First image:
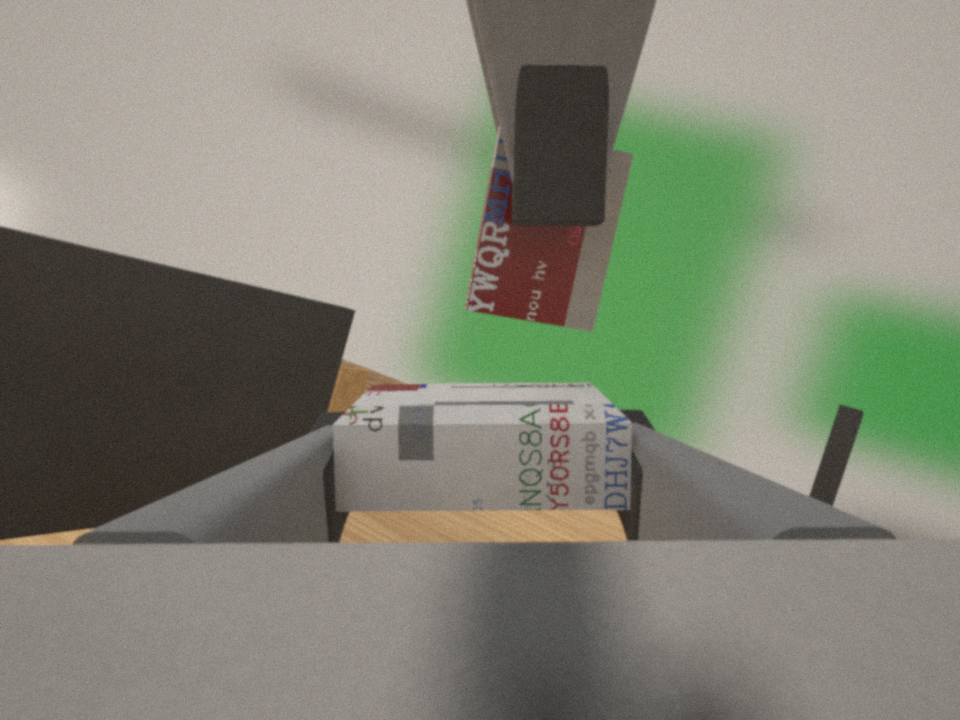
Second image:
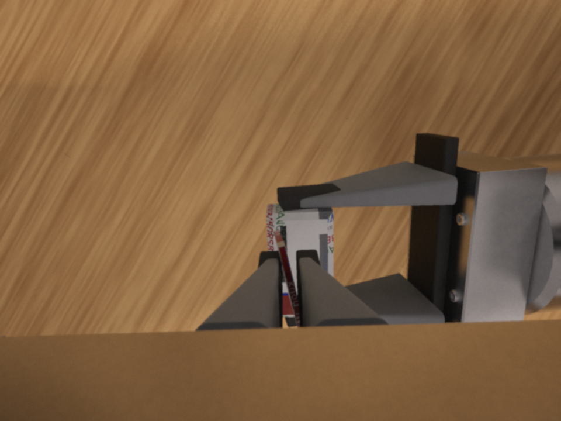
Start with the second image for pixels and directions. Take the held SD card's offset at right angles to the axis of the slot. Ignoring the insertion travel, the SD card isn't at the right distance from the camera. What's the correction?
Move it farther from the camera.
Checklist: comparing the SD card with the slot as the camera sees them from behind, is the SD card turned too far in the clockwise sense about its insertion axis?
No
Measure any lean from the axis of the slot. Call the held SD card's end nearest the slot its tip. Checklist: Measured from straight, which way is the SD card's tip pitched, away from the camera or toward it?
The tip is pitched 11° away from the camera.
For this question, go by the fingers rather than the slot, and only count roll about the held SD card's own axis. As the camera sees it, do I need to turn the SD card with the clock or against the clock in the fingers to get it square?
with
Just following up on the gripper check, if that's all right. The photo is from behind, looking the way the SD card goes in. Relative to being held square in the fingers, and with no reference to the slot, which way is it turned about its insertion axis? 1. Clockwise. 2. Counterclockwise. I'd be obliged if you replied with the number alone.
2
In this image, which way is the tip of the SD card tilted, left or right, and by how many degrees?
Left, 4 degrees
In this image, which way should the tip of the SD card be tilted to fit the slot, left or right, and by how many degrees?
Right, 4 degrees
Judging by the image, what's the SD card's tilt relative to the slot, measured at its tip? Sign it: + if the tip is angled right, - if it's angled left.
-4°
